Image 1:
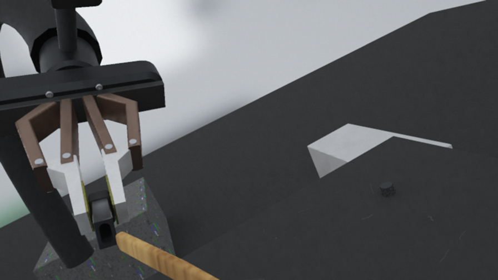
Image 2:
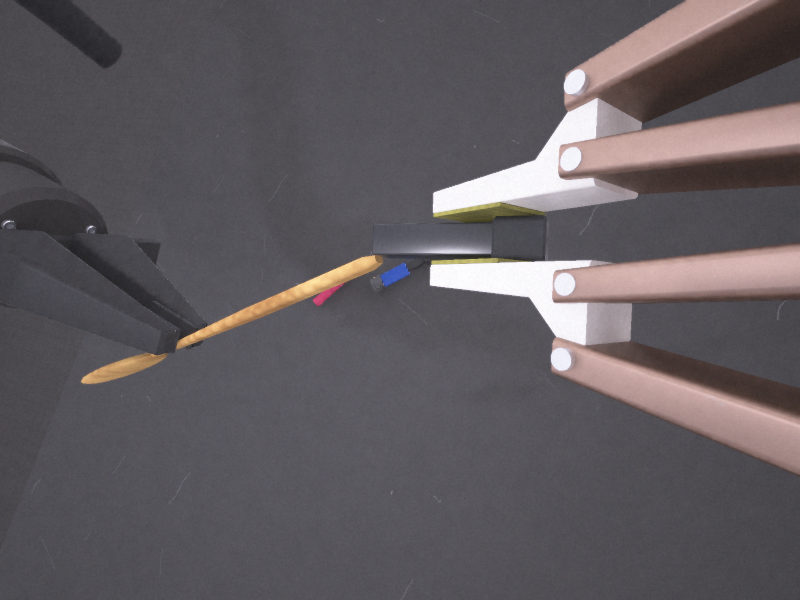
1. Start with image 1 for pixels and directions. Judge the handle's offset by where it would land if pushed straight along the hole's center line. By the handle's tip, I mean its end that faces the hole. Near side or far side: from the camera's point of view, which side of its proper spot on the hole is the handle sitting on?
Far side
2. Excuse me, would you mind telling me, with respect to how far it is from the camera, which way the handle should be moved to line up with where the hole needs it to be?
Nearer the camera
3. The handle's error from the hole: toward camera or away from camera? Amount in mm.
Away from camera, 4 mm.
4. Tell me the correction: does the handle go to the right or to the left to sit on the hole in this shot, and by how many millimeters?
To the left, 5 millimeters
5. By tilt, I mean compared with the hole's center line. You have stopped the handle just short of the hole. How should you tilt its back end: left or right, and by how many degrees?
Left, 22°
